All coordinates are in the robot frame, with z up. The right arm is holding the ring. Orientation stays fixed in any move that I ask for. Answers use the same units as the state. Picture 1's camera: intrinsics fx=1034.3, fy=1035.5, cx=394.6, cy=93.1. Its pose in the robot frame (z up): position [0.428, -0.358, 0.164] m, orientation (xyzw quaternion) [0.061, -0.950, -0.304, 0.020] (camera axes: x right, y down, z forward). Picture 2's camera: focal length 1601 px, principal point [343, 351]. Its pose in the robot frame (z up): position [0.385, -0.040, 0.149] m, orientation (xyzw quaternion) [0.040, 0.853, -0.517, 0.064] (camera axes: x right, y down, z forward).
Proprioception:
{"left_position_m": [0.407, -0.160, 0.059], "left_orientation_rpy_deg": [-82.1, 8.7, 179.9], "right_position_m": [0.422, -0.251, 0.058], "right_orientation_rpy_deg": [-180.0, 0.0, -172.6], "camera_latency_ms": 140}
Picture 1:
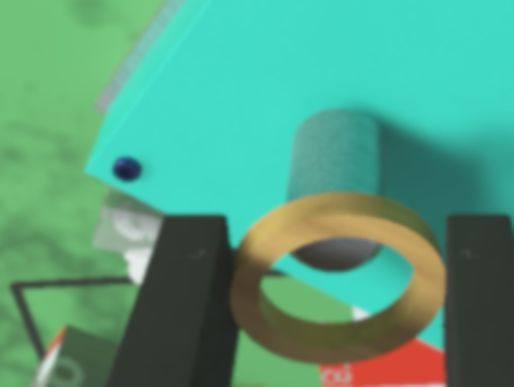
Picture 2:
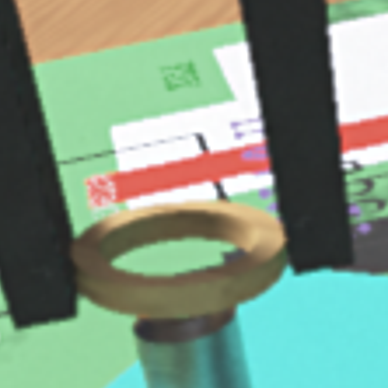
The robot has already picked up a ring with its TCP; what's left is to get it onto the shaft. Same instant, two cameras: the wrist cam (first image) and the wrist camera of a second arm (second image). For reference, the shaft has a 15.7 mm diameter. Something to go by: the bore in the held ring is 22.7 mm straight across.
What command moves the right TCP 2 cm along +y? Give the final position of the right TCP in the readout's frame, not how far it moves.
[0.422, -0.231, 0.058]
